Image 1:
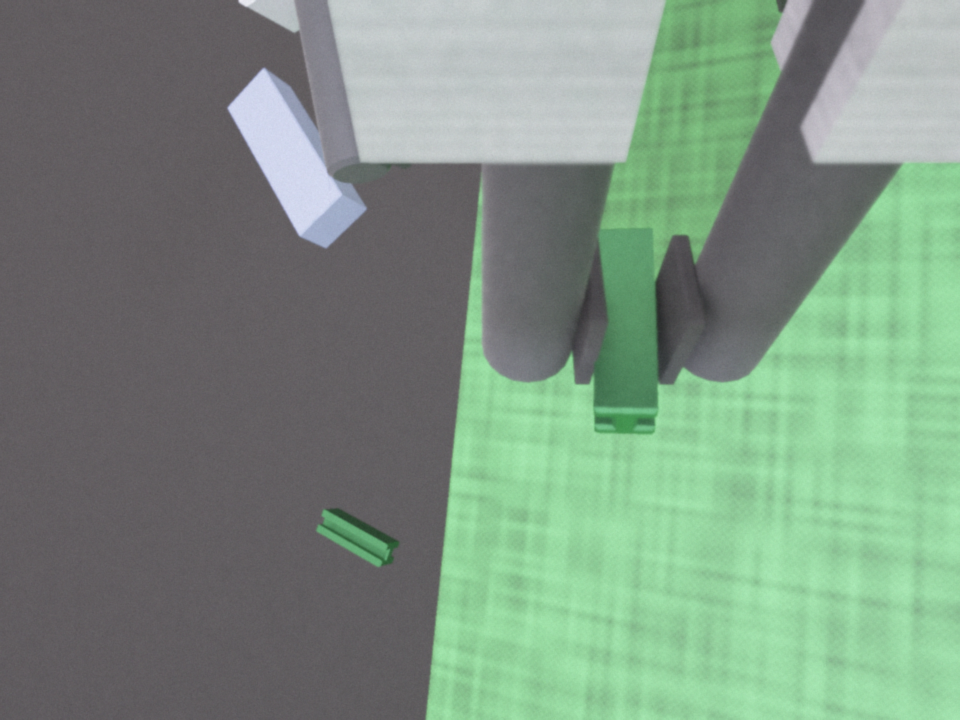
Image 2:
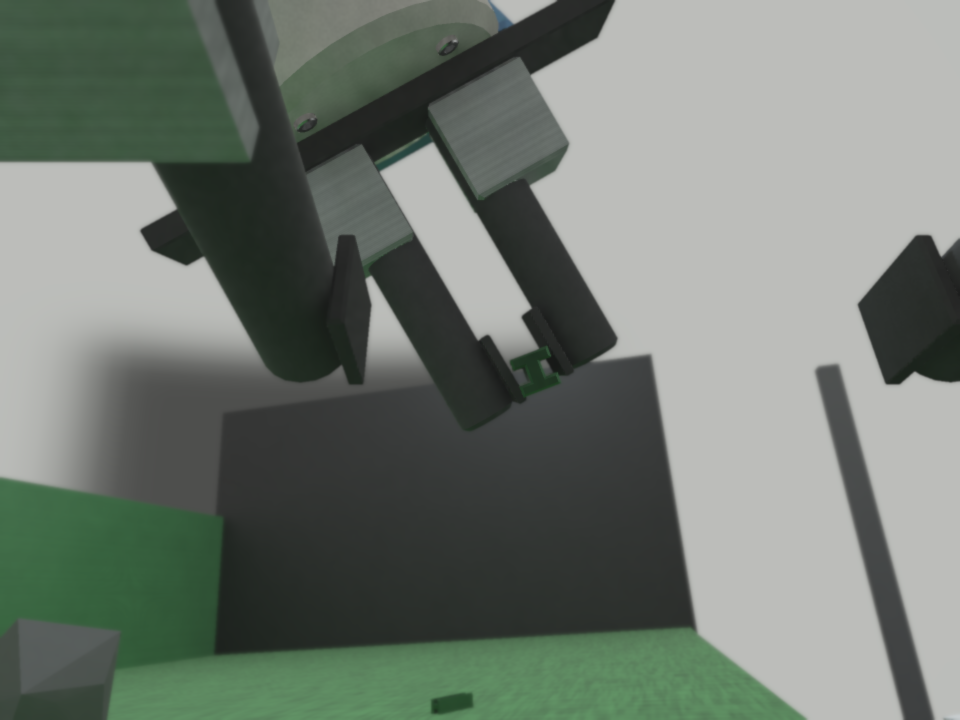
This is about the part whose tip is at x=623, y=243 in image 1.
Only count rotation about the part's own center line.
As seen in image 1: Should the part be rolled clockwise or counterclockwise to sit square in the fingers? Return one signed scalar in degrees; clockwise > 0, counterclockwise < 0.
+10
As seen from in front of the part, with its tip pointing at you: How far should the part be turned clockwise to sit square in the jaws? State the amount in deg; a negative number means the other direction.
-10
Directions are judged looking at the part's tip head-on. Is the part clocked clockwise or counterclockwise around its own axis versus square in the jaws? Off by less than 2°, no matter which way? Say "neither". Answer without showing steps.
clockwise
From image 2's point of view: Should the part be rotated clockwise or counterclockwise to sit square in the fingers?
counterclockwise
